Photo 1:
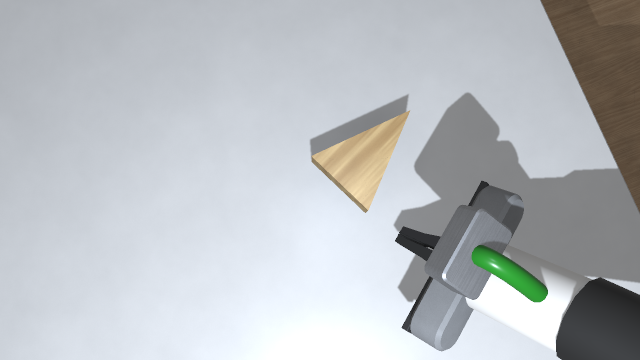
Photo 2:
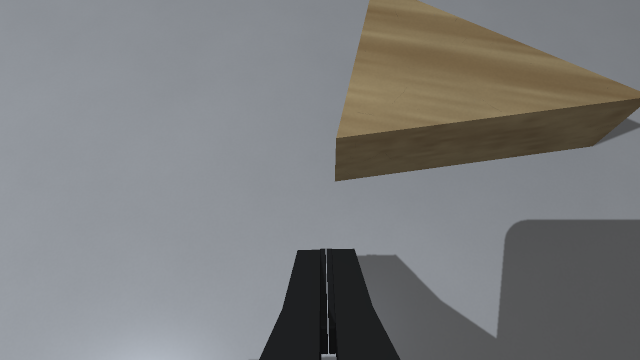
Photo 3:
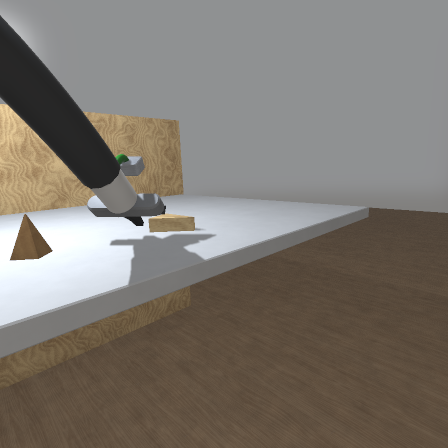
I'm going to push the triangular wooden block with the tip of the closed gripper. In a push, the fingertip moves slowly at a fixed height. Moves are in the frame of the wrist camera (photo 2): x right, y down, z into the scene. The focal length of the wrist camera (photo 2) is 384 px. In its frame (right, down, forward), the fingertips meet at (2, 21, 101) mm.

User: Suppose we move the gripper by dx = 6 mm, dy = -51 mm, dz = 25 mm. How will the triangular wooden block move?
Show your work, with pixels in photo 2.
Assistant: The push goes from (326, 259) to (344, 87).
In photo 2, it goes mostly up.
The center of mass is at (438, 94). Projected to the push's height, it's at (445, 76).
The push's line passes left of the center of mass.
Pushing up, left of the center of mass, turns it clockwise.
Answer: It slides, and turns clockwise by about 20° (seen from above).
